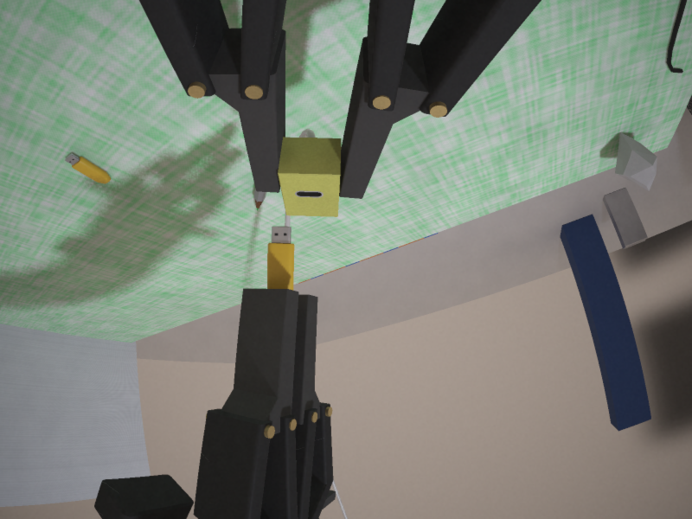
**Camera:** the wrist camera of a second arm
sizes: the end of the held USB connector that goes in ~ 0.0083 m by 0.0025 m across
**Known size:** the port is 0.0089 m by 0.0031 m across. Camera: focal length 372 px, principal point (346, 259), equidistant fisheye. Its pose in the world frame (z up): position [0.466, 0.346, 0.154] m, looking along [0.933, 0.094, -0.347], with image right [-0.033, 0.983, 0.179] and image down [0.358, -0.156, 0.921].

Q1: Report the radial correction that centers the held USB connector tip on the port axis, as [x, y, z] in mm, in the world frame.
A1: [-23.6, 12.5, 2.1]

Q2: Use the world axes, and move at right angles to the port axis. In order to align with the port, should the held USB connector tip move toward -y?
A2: No

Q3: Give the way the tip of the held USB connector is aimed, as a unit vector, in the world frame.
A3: [-0.45, 0.18, -0.88]

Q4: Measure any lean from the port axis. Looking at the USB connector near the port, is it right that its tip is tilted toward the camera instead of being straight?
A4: Yes

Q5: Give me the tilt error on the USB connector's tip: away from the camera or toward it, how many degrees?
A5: Toward the camera, 27°

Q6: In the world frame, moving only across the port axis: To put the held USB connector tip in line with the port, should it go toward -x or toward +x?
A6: -x

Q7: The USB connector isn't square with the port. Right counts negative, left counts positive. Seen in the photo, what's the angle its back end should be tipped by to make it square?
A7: 3°

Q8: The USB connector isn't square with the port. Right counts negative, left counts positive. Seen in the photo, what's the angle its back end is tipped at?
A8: -3°

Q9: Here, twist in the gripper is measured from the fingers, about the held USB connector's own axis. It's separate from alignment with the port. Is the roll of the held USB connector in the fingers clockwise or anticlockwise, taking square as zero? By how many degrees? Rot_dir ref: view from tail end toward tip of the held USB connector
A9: Clockwise, 24 degrees

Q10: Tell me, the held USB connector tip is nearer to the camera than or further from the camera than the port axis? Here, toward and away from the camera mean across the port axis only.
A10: Further

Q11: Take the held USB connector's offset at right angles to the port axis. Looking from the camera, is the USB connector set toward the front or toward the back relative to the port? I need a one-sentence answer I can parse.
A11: It is set toward the back.
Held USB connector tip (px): (281, 226)
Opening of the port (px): (309, 194)
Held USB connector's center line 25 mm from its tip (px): (280, 286)
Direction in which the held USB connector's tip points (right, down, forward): [0.04, -0.99, -0.10]
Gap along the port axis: 1.1 mm
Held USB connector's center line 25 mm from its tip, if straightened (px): (276, 284)
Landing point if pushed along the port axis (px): (281, 223)
